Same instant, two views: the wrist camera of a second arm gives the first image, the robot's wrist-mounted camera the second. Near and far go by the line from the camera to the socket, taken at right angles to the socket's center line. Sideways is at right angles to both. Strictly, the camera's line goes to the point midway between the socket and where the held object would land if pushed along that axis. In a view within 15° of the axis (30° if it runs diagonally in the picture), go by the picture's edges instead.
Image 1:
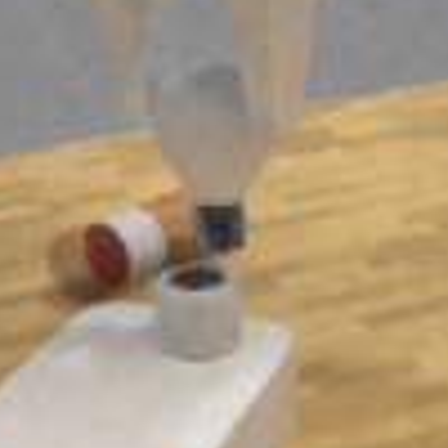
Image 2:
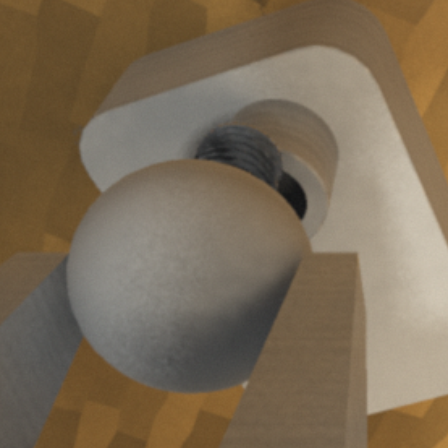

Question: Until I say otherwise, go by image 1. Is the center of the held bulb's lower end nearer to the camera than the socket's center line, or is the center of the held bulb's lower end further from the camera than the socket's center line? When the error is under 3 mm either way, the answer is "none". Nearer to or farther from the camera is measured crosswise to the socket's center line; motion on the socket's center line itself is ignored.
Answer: Further

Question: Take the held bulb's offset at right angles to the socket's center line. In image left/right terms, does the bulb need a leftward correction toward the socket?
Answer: Yes

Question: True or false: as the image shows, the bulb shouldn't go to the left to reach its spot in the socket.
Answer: False

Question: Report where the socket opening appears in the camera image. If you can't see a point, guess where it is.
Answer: (196, 278)

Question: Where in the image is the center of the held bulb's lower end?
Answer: (220, 245)

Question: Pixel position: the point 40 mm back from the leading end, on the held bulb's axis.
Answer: (212, 70)

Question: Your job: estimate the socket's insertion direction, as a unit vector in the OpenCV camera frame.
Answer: [0.07, 0.93, 0.36]

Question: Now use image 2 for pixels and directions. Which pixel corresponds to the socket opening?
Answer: (266, 200)

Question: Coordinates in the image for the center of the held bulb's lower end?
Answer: (242, 158)

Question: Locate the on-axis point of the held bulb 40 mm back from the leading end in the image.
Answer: (170, 346)

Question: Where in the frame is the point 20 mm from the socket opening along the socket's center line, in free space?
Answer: (242, 279)

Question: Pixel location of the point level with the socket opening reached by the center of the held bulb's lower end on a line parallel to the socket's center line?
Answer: (247, 143)

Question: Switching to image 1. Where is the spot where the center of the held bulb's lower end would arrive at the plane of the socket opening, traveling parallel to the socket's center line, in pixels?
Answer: (220, 262)

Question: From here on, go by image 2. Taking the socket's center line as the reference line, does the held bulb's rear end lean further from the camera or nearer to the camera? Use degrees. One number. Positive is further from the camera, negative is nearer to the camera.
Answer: 0
